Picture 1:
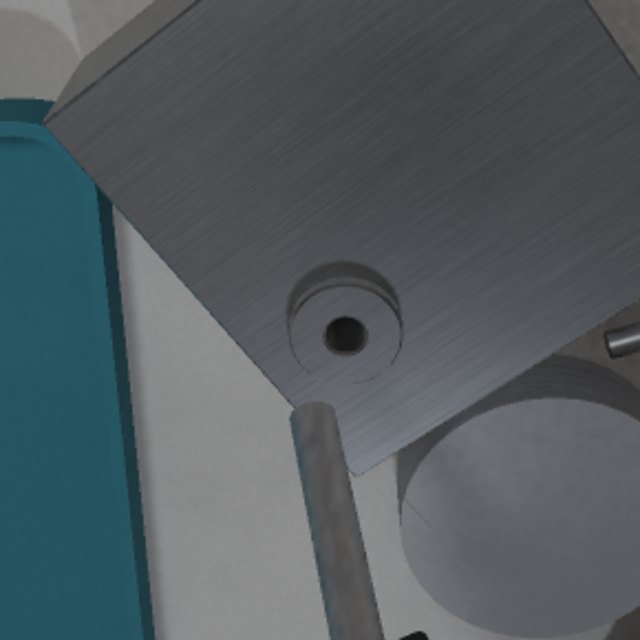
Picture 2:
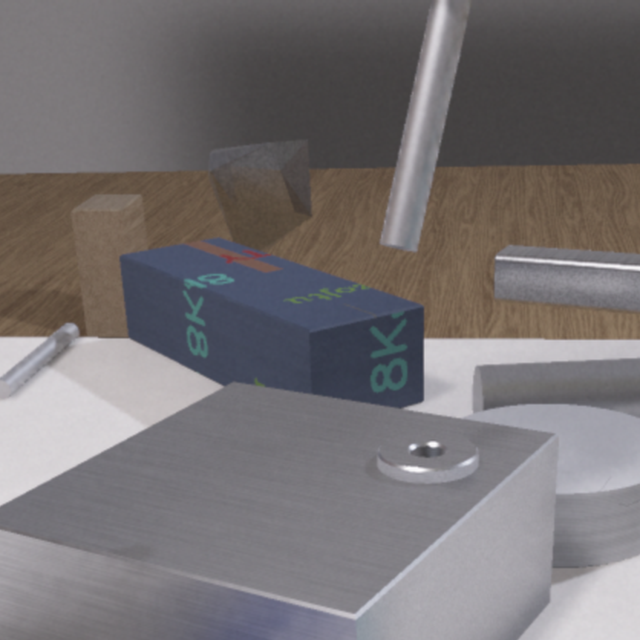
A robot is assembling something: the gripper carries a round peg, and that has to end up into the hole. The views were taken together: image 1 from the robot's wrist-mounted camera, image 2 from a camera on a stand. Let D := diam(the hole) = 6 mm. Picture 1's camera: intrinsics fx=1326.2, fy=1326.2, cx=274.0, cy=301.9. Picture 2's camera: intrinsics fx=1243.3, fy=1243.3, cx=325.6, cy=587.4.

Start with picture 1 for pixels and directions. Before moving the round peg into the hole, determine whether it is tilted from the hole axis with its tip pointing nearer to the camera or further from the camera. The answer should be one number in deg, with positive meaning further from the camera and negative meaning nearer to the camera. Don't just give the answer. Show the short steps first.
If it were straight, the round peg would be seen about 31° from end-on
It's seen about 51° from end-on
Its back end leans 51 - 31 = 20° further from the camera, so its tip points nearer to the camera
Answer: -20
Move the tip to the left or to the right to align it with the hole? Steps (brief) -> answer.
Tip at x=312, y=416, hole at x=345, y=336
Gap along the axis ≈ 35.7 mm
Pushed straight in, it lands at x=315, y=292
Its miss has a component of 29.9 px to the left
Scale that way ≈ 6.76 px/mm
Offset = 29.9 / 6.76 = 4.4 mm
Answer: Right
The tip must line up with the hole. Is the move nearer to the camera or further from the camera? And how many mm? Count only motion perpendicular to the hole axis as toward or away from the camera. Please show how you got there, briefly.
Picture 1: tip at x=312, y=416, hole at x=345, y=336
Picture 2: tip at x=398, y=247, hole at x=427, y=449
Let g be the gap along the axis, d the offset away from picture 1's camera, and s the offset to the right in picture 1
s ≈ -4.4 mm
In picture 1 it looks 9.8 mm out along the axis: 0.46 g + 0.89 d + 0.02 s = 9.8
In picture 2 it looks 30.4 mm out along the axis: 0.93 g + 0.17 d + 0.33 s = 30.4
Solving: g = 35.6 mm, d = -7.3 mm
Answer: Further, 7.3 mm
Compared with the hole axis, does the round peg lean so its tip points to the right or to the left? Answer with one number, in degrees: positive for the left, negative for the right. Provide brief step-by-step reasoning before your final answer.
Tip at x=312, y=416
30 mm back along its center line: x=355, y=630
If it were straight, that would be at x=308, y=566
The difference has a component of 47.8 px to the right
At about 9.56 px/mm, that's 47.8 / 9.56 = 5.0 mm
Its back end leans asin(5.0 / 30) = 10° that way, so its tip points to the left
Answer: 10
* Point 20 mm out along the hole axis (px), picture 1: x=346, y=403
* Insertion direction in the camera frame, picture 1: [0.04, -0.43, 0.90]
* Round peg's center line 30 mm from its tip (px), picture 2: x=443, y=40
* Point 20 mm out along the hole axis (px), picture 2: x=428, y=334
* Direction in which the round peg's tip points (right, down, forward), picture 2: [-0.21, 0.96, 0.19]
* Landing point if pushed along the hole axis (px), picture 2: x=400, y=466
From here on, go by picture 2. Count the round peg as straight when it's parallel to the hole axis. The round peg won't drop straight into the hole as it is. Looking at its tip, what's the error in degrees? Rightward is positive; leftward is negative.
-13°
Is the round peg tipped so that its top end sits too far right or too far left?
right
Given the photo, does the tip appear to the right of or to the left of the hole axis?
Left
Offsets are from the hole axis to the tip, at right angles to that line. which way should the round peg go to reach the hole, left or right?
right
